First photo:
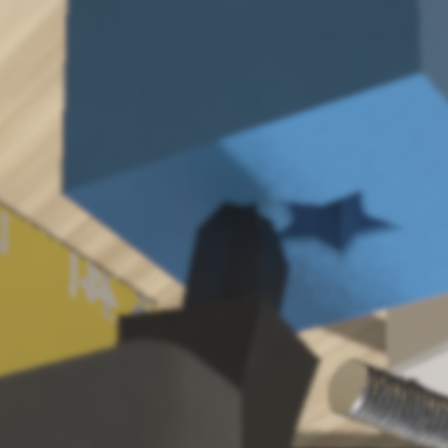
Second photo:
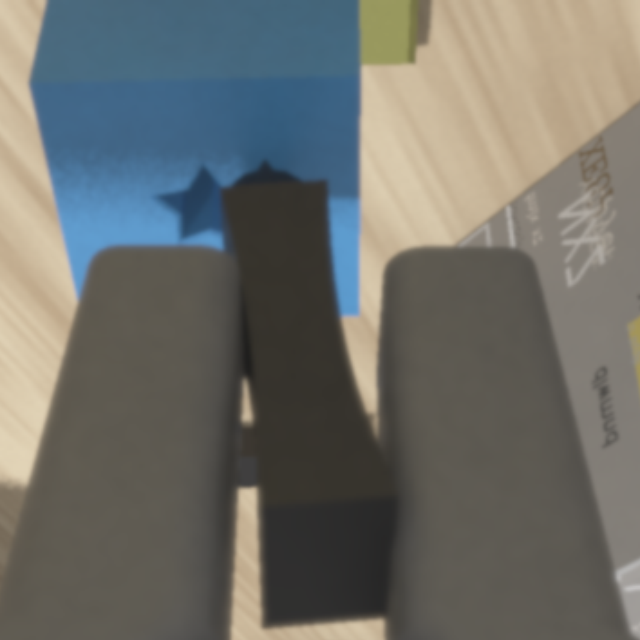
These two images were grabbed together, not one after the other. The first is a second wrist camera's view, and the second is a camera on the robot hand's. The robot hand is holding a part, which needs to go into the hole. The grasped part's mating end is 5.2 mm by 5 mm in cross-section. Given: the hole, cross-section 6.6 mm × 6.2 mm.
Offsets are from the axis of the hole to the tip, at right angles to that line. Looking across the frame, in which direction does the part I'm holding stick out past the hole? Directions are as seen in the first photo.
To the left.

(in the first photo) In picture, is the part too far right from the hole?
No

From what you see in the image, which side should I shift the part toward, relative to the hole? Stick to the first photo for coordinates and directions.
The right

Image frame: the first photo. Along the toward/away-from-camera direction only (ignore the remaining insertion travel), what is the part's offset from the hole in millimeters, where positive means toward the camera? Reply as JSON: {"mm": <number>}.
{"mm": 2}

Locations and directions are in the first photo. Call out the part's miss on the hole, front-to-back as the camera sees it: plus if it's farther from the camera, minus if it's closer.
-2 mm

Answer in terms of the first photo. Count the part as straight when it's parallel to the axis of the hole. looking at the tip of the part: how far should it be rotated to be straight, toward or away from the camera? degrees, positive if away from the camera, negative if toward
-2°

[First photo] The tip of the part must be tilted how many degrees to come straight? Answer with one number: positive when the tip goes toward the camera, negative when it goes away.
+2°

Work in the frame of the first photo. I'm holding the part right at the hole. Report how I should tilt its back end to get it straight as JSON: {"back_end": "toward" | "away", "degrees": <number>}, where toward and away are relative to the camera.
{"back_end": "away", "degrees": 2}

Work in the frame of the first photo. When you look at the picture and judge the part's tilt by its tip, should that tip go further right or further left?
The tip should go further left.
